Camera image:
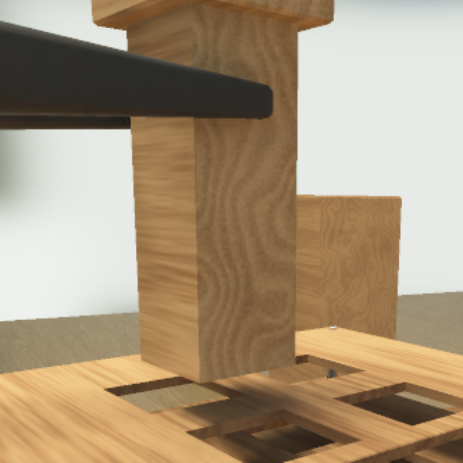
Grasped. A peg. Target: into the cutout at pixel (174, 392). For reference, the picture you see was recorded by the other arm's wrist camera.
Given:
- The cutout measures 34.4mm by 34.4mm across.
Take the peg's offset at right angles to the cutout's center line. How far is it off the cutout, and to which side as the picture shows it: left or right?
14 mm to the right
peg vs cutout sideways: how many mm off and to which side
14 mm, right
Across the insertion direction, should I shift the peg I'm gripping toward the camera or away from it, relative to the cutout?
I should shift it away from the camera.
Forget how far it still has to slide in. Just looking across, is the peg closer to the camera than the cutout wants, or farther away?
closer
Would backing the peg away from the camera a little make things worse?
No
